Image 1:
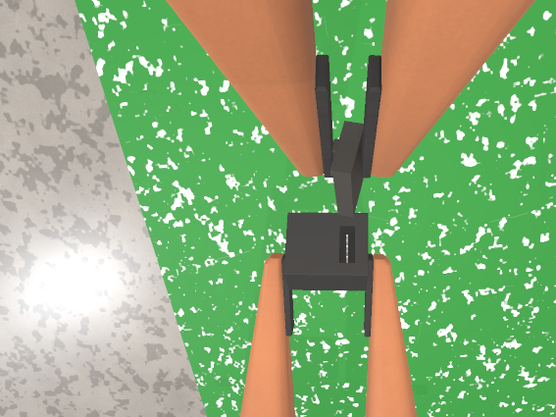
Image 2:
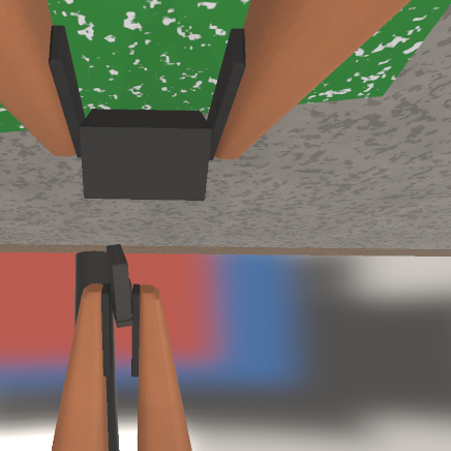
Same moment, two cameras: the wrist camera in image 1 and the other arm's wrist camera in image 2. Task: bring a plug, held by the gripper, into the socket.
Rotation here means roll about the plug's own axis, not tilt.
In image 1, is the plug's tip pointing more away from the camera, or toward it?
away
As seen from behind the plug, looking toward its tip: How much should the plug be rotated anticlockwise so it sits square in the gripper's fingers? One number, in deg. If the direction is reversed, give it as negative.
13
